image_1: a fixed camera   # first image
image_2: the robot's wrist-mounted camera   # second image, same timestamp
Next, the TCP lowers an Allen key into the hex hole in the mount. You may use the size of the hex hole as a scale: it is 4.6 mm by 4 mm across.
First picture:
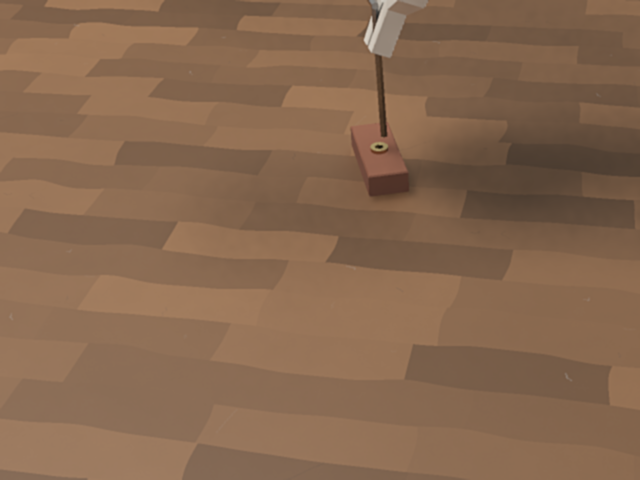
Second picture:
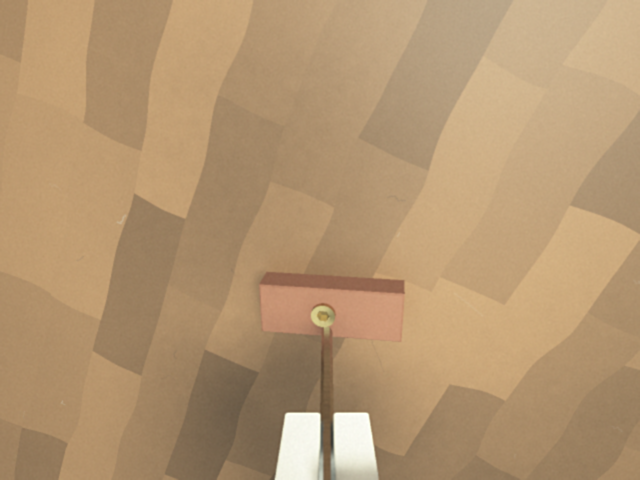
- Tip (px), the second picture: (326, 330)

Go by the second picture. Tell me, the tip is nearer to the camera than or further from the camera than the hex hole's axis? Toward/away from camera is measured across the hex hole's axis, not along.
Further

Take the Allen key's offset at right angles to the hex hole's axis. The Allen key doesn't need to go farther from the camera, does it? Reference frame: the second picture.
No, it doesn't.
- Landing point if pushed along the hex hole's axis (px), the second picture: (328, 324)
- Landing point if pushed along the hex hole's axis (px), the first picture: (384, 143)
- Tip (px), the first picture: (384, 136)

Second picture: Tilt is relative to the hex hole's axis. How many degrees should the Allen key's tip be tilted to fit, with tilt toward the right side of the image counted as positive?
8°

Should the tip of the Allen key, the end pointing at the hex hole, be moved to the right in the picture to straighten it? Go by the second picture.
Yes
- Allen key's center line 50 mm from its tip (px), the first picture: (377, 37)
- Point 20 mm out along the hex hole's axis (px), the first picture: (377, 110)
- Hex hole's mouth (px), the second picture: (322, 316)
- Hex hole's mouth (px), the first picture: (379, 146)

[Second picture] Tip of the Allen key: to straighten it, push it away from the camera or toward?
Toward
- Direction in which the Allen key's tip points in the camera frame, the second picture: [0.00, -0.37, 0.93]
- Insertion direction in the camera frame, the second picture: [0.14, -0.37, 0.92]

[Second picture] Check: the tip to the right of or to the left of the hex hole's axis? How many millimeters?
Right, 2.6 mm

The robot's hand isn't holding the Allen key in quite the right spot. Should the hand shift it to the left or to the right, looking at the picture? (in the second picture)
It should shift it to the left.

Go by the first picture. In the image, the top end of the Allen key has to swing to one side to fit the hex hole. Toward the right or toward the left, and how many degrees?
Toward the right, 2°

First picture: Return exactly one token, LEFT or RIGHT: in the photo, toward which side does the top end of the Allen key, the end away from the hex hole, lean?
LEFT
